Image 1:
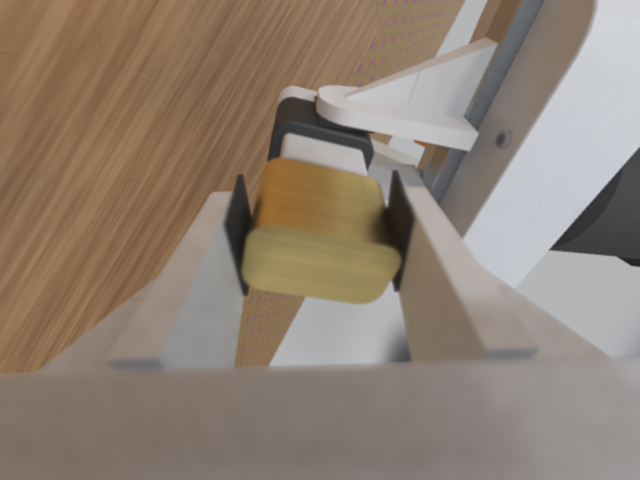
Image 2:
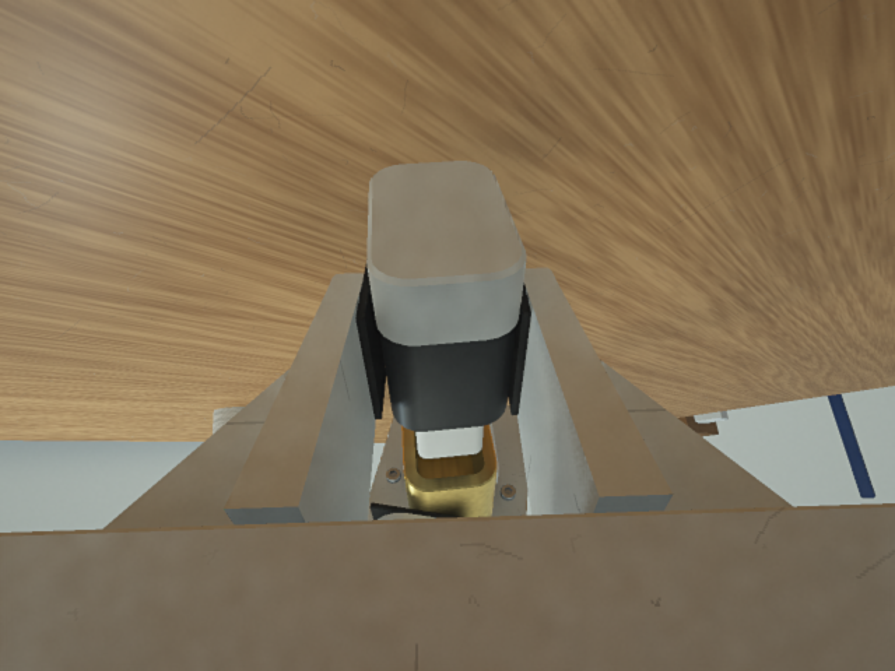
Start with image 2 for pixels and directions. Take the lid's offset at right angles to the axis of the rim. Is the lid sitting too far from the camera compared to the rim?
Yes
